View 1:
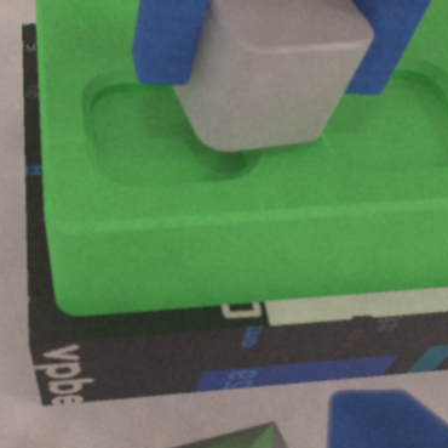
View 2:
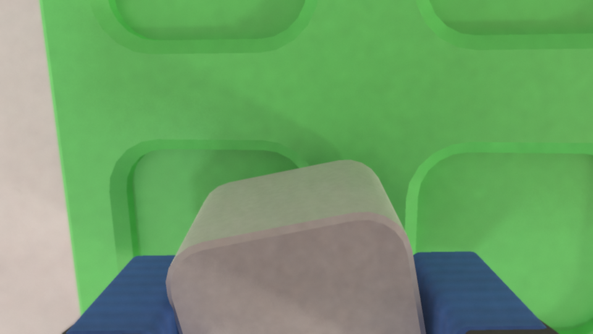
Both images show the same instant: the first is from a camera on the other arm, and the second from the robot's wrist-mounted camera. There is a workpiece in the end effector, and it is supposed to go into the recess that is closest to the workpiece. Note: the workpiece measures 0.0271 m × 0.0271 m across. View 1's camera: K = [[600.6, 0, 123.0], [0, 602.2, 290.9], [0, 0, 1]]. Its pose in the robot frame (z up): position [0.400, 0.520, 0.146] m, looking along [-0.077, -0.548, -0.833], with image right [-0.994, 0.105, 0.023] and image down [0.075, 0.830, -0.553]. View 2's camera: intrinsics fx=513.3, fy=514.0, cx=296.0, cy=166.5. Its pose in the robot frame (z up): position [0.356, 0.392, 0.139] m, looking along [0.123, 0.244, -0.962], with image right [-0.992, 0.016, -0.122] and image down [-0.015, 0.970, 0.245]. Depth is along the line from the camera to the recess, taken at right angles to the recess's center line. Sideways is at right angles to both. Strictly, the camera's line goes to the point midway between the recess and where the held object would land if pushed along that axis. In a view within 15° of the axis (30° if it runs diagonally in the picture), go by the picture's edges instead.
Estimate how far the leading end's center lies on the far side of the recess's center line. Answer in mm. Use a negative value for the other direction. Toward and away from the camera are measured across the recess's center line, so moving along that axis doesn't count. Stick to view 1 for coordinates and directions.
+4.8
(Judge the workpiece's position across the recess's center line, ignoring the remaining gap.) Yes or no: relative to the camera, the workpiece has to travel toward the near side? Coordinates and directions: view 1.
Yes
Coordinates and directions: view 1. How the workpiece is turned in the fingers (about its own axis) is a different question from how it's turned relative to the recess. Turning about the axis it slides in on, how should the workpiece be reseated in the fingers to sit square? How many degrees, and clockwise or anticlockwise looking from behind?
11 degrees clockwise
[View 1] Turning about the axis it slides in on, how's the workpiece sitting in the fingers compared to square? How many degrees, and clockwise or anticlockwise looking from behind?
11 degrees anticlockwise
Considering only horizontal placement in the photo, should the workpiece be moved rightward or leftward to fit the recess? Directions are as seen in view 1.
It should be moved leftward.
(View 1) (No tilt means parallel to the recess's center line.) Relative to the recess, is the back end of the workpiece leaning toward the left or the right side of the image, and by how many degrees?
Toward the right side, 7 degrees
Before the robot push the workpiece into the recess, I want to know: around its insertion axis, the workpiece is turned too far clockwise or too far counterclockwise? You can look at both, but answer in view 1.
Too far counterclockwise
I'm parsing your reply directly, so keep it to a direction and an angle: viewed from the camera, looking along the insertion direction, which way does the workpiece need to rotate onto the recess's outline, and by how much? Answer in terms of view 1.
clockwise 11°
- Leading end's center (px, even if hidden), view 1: (242, 101)
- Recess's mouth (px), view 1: (168, 121)
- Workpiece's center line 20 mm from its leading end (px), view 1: (277, 9)
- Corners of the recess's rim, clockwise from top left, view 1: (88, 77), (227, 70), (258, 171), (100, 180)
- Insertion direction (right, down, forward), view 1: [-0.02, 0.55, 0.83]
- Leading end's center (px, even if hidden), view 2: (302, 253)
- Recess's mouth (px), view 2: (215, 243)
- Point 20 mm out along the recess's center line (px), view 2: (171, 305)
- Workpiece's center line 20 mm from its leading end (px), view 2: (303, 328)
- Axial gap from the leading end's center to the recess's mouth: 3.8 mm
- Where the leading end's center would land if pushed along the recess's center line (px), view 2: (305, 243)
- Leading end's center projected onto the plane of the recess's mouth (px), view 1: (238, 115)
